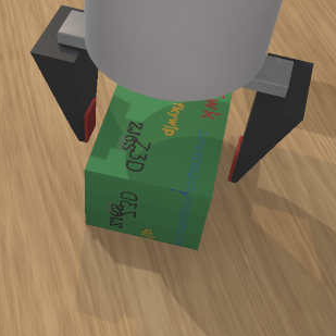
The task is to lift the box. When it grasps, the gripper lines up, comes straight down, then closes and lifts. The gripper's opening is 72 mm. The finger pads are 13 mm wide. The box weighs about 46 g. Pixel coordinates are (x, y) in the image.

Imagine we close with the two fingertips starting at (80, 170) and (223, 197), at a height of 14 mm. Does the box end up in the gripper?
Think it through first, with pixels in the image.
Way in: clear.
The fingers overlap it by 28 mm from their tips.
Width at the pads: 56 mm
Once gripped, the pads press on it head-on.
Weight: about 46 g
Center of mass: (160, 151), 15 mm horizontally from the middle of where it's gripped
The pads can hold that.
Answer: Yes.
